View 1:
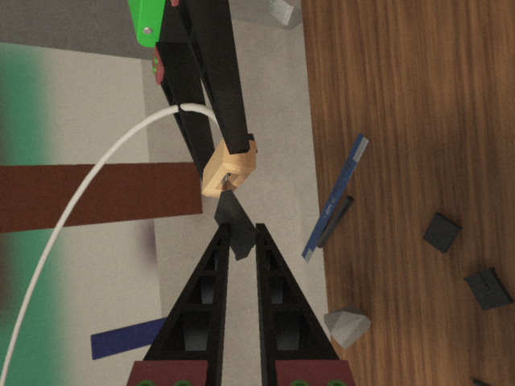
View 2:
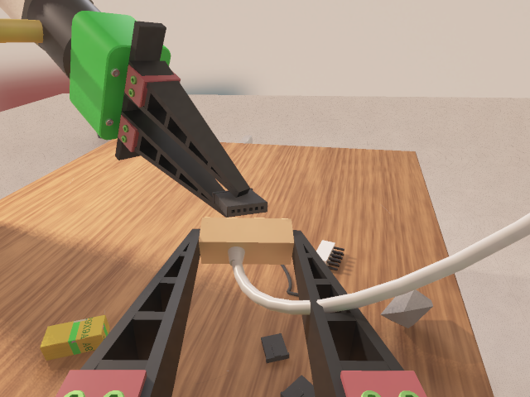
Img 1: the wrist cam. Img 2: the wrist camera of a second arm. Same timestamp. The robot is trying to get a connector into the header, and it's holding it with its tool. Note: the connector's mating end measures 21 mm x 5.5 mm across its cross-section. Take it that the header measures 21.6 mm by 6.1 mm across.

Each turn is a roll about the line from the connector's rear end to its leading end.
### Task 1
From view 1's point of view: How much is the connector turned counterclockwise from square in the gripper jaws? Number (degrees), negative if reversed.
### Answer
-14
